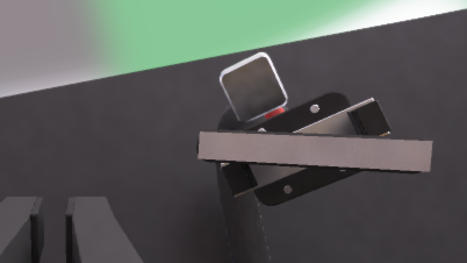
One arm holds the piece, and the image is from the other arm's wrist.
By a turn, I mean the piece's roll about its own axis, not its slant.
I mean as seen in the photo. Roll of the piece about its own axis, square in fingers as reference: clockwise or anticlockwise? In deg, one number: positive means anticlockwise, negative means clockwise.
-27
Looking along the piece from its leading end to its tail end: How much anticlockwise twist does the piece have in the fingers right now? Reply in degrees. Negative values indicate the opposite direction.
-27
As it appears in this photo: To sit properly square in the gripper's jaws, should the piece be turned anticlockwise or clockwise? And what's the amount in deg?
anticlockwise, 27 degrees
